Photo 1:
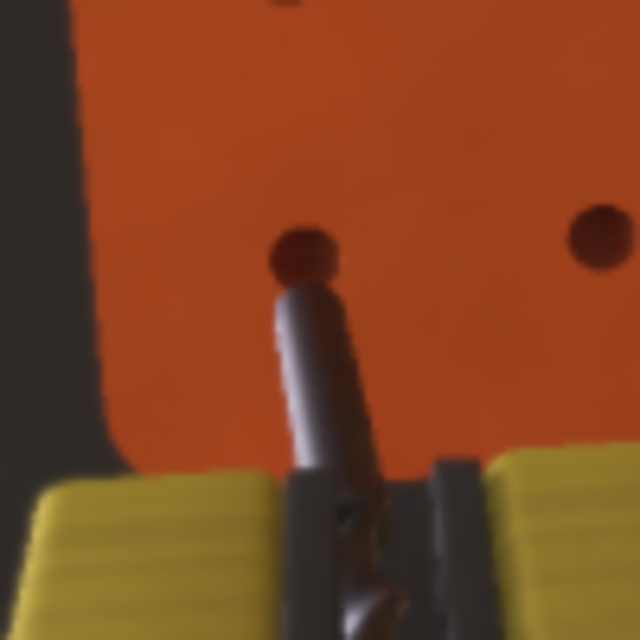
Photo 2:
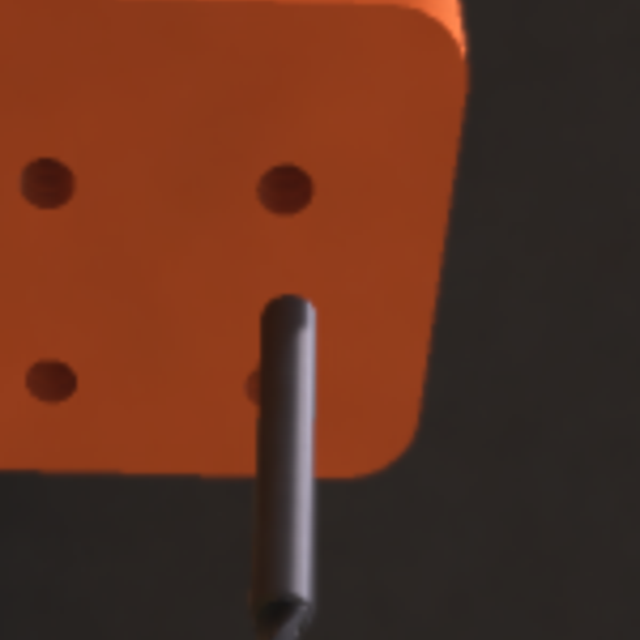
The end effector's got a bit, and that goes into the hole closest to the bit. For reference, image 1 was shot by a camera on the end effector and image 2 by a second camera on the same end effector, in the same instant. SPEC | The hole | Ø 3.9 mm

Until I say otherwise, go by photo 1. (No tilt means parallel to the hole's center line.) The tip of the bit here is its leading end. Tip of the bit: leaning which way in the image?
Left
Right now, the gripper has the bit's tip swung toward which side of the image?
Left
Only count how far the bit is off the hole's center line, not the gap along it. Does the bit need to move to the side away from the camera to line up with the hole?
Yes
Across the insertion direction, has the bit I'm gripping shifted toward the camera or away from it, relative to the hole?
It has shifted toward the camera.
